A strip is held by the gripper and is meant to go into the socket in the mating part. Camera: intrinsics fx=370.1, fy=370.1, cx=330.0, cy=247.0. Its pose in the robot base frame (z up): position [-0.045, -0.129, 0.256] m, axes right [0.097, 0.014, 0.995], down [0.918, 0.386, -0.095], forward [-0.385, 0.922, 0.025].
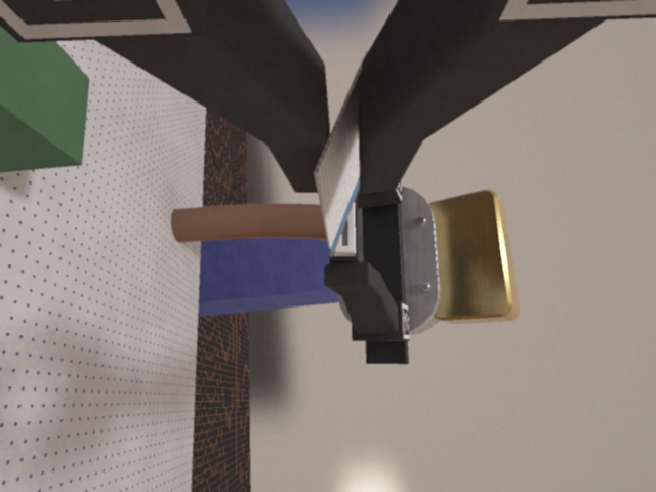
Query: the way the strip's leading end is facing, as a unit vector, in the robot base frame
[-0.14, 0.99, 0.04]
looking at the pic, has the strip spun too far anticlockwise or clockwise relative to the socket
clockwise
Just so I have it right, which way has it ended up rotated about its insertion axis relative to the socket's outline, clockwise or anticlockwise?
Clockwise
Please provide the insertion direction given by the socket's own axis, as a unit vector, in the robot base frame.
[-0.14, 0.99, -0.01]
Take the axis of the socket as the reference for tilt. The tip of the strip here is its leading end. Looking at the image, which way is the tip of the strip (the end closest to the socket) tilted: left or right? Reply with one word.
right
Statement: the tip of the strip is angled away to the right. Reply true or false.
true
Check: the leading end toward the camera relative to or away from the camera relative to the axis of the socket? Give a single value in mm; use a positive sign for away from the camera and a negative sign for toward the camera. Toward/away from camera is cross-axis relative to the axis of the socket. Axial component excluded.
-6.3
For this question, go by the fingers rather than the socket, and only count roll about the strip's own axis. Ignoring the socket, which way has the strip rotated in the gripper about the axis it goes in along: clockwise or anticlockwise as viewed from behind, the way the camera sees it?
clockwise
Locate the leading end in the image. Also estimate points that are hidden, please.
(344, 221)
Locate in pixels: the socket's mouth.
(344, 209)
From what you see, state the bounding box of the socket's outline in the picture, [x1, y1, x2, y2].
[341, 174, 347, 245]
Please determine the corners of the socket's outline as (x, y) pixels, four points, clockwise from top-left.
(341, 174), (346, 174), (347, 245), (341, 245)
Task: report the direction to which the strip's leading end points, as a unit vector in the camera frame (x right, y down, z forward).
[0.04, 0.25, 0.97]
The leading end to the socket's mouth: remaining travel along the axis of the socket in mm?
5.6 mm
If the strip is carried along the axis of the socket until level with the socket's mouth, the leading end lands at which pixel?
(343, 227)
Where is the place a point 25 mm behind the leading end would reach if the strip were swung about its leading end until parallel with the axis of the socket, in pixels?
(349, 190)
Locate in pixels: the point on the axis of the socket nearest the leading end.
(345, 203)
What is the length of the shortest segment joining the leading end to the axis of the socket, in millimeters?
6.3
